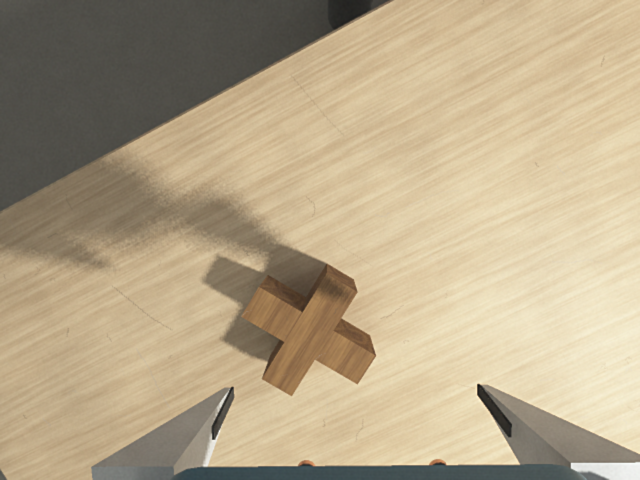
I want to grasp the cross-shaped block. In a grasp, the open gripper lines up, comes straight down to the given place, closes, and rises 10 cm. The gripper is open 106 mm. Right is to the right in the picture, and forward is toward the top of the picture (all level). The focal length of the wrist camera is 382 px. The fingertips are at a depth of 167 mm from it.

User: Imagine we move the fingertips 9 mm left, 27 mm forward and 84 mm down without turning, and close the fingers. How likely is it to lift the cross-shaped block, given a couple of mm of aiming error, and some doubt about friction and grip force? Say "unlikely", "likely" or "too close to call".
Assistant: unlikely
